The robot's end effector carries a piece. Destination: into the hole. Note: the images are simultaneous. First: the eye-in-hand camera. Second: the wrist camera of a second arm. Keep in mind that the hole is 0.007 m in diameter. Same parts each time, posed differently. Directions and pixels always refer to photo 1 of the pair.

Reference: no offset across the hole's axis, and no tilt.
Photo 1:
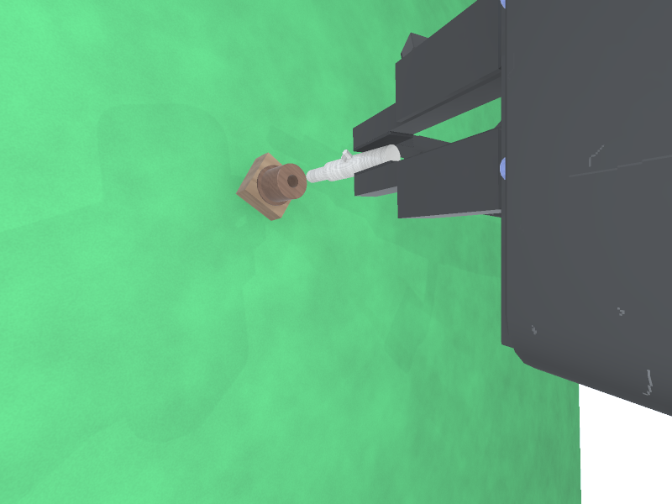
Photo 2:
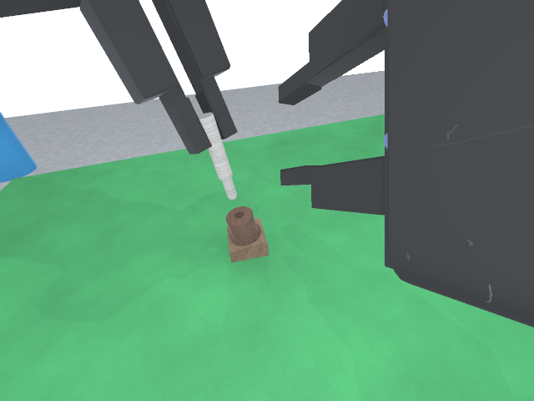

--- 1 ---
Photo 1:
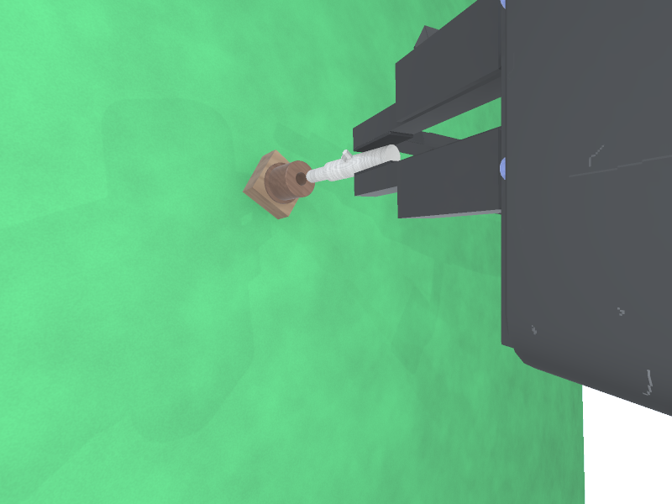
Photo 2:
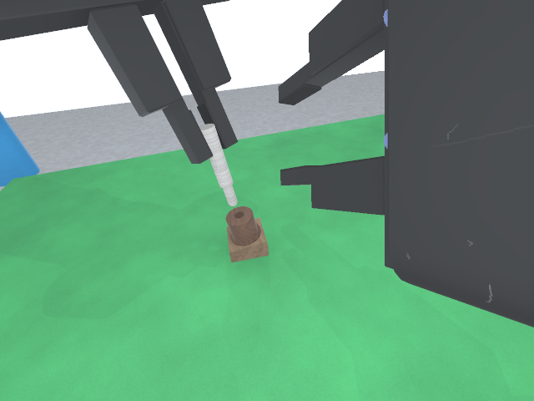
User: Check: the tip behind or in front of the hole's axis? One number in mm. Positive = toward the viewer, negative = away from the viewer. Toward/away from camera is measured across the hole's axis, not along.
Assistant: 1.5

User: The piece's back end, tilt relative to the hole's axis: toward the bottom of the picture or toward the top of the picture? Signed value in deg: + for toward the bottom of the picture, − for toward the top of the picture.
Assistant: 0
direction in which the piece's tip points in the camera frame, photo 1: [-0.65, -0.02, 0.76]

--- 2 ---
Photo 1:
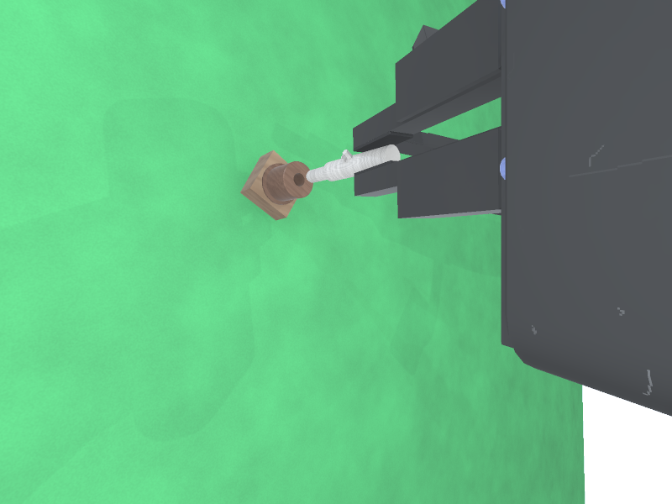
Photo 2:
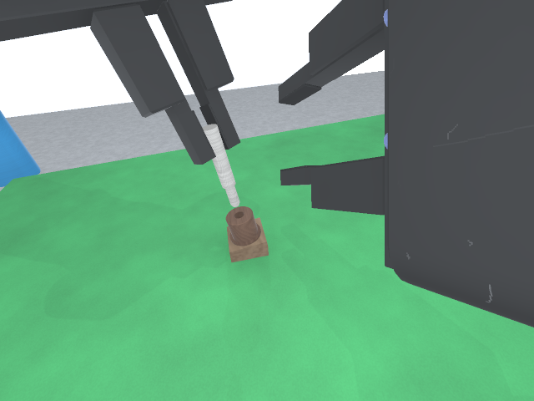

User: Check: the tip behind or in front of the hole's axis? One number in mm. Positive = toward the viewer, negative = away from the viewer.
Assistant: -0.2

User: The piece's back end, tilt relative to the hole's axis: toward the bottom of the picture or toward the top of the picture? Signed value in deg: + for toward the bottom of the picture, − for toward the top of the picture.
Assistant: 0
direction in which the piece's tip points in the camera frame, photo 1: [-0.65, -0.02, 0.76]

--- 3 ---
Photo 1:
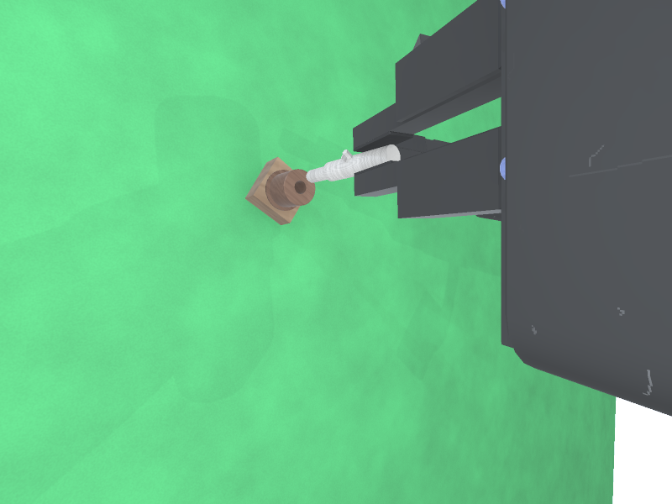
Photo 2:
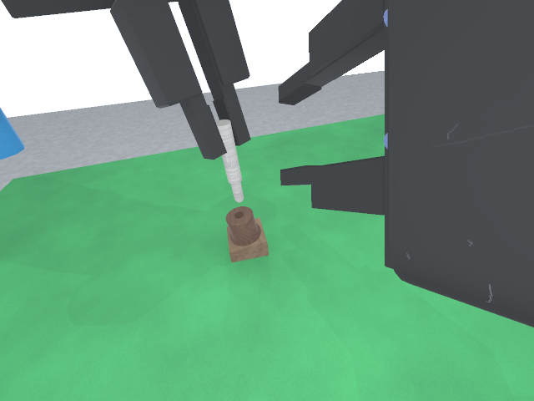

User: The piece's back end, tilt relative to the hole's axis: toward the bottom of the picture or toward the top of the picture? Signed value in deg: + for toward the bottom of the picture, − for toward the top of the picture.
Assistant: 0
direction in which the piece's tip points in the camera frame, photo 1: [-0.65, -0.02, 0.76]
